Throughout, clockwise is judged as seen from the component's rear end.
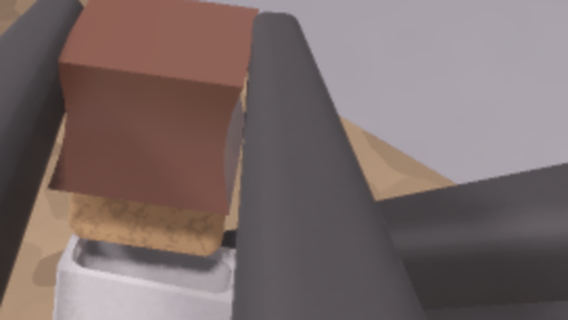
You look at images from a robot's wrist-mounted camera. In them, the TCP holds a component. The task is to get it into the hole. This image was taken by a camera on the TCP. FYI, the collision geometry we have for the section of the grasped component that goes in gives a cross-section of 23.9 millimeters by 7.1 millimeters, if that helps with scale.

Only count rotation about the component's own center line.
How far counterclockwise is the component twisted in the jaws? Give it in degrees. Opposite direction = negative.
-3.9

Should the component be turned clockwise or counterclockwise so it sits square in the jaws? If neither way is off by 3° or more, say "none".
Counterclockwise

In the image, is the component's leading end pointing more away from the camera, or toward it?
Away
